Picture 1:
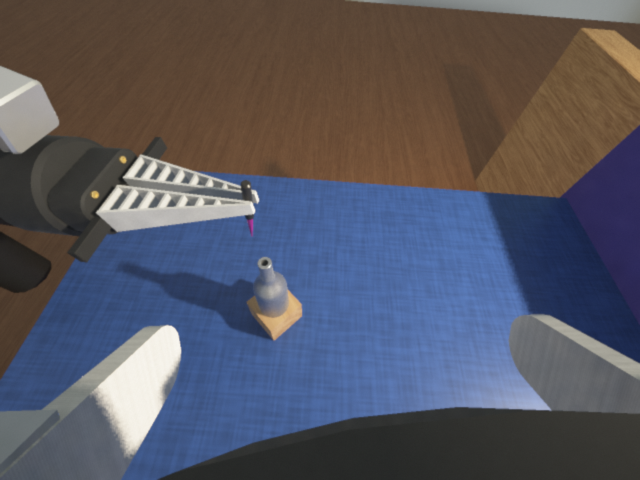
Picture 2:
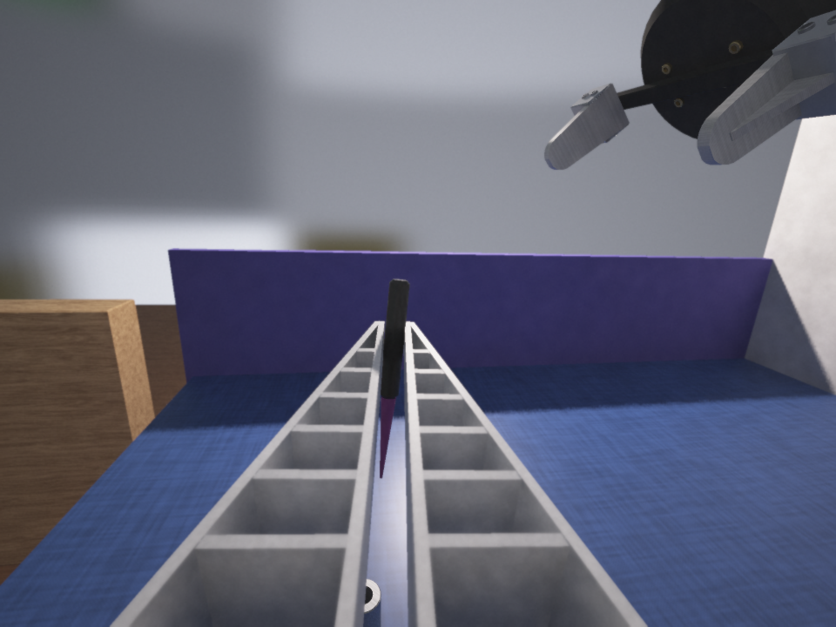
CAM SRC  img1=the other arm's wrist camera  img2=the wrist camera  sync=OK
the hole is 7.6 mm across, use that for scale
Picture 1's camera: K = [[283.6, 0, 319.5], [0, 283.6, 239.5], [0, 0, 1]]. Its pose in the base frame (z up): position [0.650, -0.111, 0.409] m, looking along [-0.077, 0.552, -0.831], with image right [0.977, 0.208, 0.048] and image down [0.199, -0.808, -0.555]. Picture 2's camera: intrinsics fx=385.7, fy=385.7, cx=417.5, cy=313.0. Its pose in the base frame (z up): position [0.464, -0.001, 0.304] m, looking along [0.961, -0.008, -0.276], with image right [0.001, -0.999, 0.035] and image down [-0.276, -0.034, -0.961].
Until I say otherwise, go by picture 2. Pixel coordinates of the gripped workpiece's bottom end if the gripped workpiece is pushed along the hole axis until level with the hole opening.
(379, 600)
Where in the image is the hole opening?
(363, 595)
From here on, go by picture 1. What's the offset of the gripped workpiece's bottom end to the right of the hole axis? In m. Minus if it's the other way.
-0.0051
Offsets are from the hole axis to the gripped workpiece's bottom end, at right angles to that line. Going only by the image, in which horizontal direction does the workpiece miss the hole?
Leftward
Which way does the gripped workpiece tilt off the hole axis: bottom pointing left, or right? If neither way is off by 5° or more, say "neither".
neither
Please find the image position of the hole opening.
(264, 262)
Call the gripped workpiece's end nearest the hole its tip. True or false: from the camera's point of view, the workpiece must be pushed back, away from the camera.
True
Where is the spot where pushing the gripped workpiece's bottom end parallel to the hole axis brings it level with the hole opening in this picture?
(260, 268)
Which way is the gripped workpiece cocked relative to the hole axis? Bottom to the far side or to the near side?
far side
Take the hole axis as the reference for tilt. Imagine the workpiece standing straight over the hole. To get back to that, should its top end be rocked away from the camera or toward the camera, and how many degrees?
Away from the camera, 7 degrees.
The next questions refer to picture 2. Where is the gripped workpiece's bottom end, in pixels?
(381, 477)
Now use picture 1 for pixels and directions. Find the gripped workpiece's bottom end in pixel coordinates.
(251, 236)
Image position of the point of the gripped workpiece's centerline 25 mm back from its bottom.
(250, 220)
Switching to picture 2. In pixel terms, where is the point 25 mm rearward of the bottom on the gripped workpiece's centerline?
(387, 408)
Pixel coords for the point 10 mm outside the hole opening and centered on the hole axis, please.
(362, 575)
